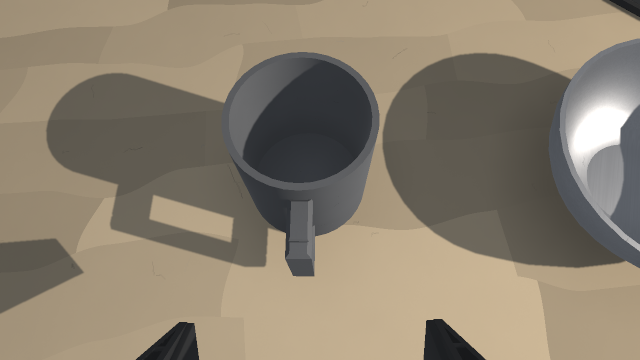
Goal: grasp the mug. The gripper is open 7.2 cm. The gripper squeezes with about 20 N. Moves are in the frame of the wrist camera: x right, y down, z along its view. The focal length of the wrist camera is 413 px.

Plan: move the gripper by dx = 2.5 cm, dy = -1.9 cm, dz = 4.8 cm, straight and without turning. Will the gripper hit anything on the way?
No.

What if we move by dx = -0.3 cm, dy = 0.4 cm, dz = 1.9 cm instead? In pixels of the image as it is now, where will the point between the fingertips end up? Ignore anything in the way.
[304, 335]

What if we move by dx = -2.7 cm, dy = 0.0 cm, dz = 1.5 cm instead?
[236, 326]

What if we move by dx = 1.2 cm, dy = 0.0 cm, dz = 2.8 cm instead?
[342, 315]

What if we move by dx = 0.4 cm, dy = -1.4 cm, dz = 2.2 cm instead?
[322, 284]

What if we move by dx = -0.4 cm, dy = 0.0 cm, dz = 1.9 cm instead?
[300, 323]

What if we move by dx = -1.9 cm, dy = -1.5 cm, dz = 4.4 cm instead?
[269, 267]

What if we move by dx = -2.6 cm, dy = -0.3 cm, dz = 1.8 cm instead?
[240, 316]
